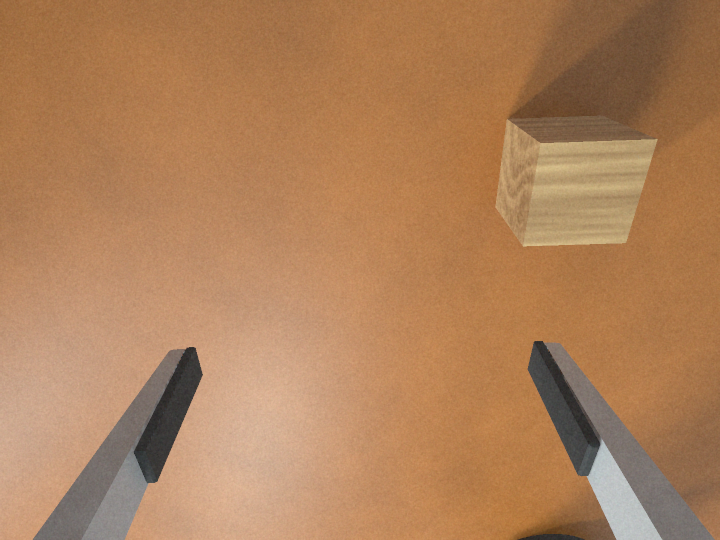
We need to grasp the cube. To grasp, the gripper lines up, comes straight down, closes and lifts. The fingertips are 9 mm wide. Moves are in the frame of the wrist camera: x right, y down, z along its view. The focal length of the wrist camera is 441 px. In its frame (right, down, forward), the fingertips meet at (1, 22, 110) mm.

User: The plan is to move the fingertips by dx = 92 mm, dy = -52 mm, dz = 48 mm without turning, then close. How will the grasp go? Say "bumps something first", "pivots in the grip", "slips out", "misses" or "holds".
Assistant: holds

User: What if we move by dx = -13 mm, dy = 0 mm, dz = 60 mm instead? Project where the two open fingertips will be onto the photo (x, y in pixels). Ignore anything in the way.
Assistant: (223, 328) and (436, 324)

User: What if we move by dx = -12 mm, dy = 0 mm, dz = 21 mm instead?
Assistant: (185, 346) and (462, 341)

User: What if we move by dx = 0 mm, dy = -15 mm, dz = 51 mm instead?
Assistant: (250, 290) and (475, 286)

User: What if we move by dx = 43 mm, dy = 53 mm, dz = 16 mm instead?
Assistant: (369, 533) and (658, 529)

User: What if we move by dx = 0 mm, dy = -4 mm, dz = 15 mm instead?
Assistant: (219, 334) and (509, 329)

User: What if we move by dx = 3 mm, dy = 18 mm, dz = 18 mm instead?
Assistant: (232, 408) and (515, 404)

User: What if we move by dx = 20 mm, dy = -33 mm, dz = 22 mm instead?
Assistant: (293, 233) and (567, 228)
